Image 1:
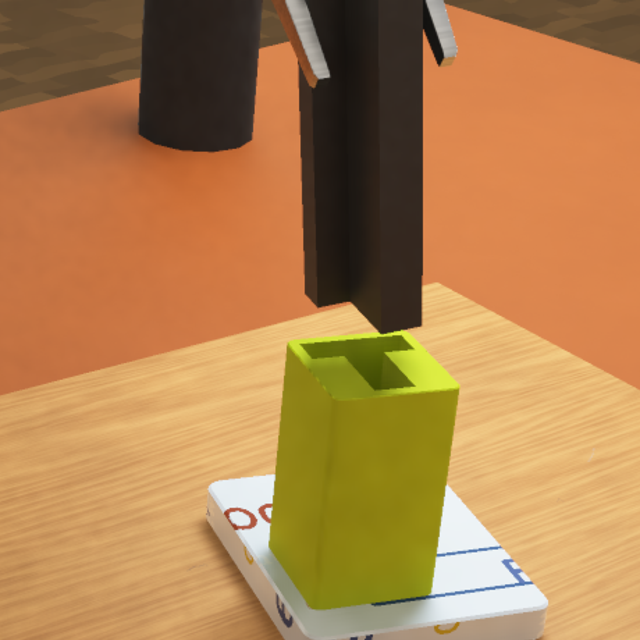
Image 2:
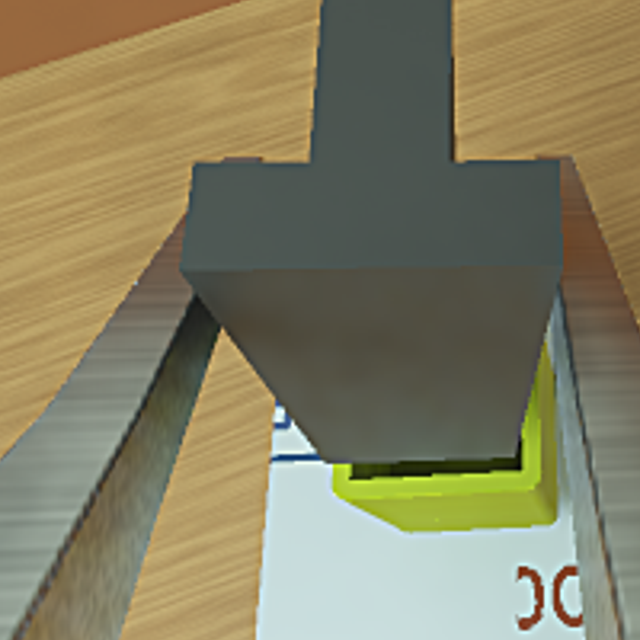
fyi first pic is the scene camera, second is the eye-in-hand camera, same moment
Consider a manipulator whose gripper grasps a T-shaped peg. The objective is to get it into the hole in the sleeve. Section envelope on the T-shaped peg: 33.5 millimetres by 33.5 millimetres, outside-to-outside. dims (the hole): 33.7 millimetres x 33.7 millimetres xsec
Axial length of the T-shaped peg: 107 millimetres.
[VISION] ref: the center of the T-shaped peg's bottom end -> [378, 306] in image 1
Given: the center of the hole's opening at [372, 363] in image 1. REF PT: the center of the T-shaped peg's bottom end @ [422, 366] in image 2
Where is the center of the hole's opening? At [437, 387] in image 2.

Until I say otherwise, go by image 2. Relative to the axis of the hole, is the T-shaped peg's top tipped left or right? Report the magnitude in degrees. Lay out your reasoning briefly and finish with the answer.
Bottom at [422, 366]
50 mm back along its center line: [410, 282]
If it were straight, that would be at [366, 285]
The difference has a component of 43.0 px right
At about 6.95 px/mm, that's 43.0 / 6.95 = 6.2 mm
Its top leans asin(6.2 / 50) = 7° that way, so its bottom points left
=> 7° right
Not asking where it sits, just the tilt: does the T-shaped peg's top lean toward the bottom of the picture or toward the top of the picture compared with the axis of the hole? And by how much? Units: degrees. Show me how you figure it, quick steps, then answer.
Bottom at [422, 366]
50 mm back along its center line: [410, 282]
If it were straight, that would be at [366, 285]
The difference has a component of 2.8 px toward the top of the picture
At about 6.81 px/mm, that's 2.8 / 6.81 = 0.4 mm
Its top leans asin(0.4 / 50) = 0° that way
=> 0°
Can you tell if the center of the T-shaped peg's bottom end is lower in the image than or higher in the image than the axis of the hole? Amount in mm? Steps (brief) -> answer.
Bottom at [422, 366], hole at [437, 387]
Gap along the axis ≈ 18.6 mm
Pushed straight in, it lands at [437, 387]
Its miss has a component of 0.3 px toward the bottom of the picture
Scale that way ≈ 5.07 px/mm
Offset = 0.3 / 5.07 = 0.1 mm
=> 0.1 mm lower
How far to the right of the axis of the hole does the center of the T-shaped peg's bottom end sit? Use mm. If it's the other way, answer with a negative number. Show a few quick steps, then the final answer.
Bottom at [422, 366], hole at [437, 387]
Gap along the axis ≈ 18.6 mm
Pushed straight in, it lands at [437, 387]
Its miss has a component of 0.2 px right
Scale that way ≈ 4.96 px/mm
Offset = 0.2 / 4.96 = 0.0 mm
=> 0.0
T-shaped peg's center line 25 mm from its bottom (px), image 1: [378, 228]
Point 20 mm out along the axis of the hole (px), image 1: [379, 302]
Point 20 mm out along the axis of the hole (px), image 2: [421, 364]
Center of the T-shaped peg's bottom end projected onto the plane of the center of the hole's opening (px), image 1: [372, 363]
